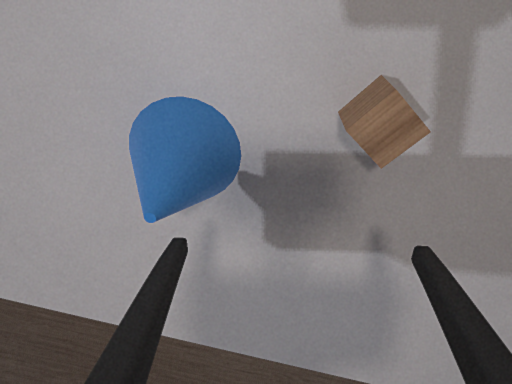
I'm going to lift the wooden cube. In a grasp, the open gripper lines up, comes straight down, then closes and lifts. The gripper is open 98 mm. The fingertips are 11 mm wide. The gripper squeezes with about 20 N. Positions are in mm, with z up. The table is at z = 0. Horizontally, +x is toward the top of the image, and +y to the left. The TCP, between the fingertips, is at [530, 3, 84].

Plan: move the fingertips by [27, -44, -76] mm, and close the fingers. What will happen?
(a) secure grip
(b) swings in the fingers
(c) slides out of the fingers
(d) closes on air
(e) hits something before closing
c
